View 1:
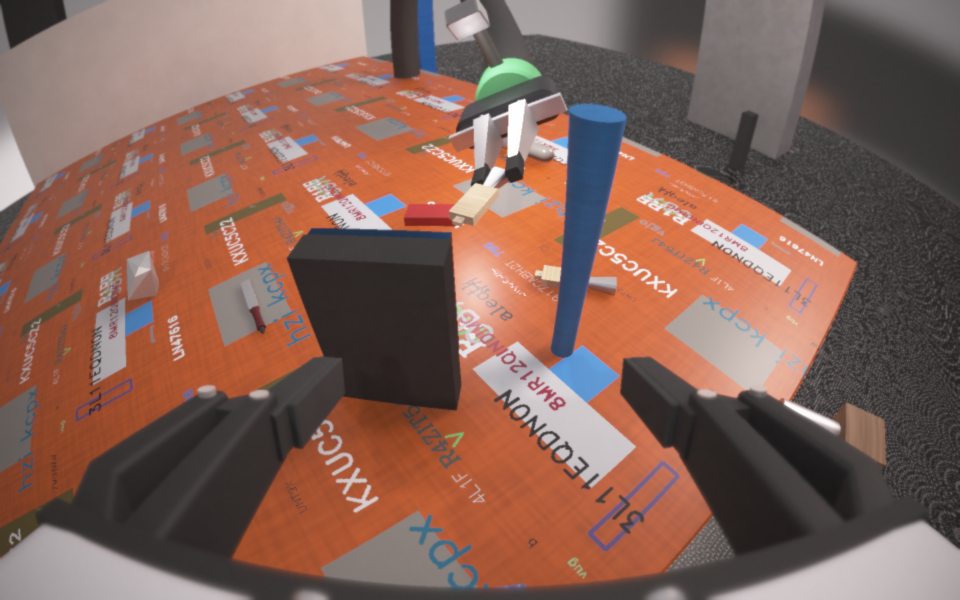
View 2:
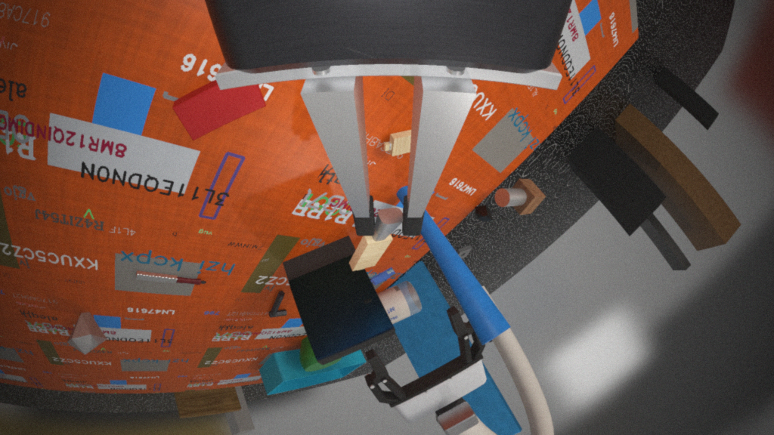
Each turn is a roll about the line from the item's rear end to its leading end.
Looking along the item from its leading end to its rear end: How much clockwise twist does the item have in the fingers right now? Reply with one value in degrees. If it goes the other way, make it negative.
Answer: +25
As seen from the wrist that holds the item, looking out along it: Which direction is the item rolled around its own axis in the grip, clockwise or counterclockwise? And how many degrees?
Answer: Counterclockwise, 25°
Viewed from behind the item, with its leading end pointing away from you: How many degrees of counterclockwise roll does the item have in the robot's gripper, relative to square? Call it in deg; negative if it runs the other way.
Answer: +25
